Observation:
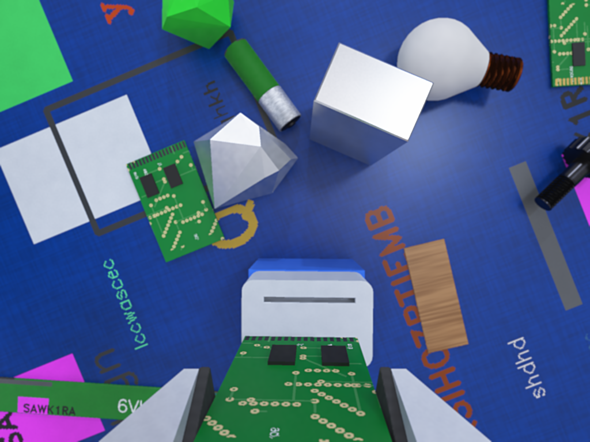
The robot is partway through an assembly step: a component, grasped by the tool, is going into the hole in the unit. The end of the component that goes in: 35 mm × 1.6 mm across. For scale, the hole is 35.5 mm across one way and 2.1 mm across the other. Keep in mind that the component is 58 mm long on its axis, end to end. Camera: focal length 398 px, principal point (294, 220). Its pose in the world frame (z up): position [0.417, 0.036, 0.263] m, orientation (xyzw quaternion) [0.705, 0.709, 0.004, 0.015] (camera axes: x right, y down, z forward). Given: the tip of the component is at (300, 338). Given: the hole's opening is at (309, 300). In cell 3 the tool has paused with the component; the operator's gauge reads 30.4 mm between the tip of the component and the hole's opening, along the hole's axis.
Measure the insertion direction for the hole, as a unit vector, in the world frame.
[0.00, 0.00, -1.00]
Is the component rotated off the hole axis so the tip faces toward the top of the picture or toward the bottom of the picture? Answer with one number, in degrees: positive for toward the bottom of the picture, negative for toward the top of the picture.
-2
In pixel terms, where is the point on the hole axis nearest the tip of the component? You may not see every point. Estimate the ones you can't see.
(311, 322)
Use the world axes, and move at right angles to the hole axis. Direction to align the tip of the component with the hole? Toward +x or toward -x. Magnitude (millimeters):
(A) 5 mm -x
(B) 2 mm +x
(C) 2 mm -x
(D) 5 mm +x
A
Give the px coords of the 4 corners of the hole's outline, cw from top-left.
(263, 297), (355, 297), (355, 303), (263, 302)
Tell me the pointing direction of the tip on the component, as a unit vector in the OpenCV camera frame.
[0.04, -0.05, 1.00]
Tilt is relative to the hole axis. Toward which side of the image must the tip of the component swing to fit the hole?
Left
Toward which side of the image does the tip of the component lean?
Right
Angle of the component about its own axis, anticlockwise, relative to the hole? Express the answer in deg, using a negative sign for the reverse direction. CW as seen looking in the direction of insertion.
0
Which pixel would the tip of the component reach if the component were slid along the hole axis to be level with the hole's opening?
(301, 313)
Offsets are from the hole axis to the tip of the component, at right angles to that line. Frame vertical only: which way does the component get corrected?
Toward the top
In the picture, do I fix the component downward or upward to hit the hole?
Fix it upward in the picture.
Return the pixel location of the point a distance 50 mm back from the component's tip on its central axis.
(293, 432)
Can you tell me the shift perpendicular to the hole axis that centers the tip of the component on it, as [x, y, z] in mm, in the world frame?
[-5.4, 3.3, 0.0]
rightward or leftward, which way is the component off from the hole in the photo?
leftward
